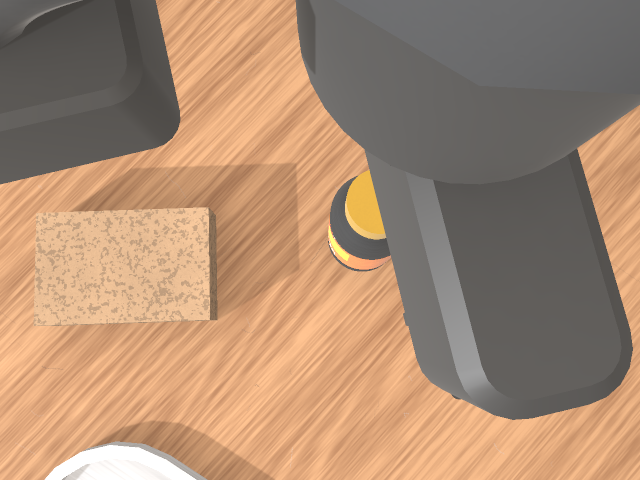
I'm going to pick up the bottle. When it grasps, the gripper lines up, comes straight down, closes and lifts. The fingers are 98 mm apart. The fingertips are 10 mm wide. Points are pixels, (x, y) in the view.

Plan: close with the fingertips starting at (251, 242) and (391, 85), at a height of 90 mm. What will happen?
The fingers miss it, and close on air.
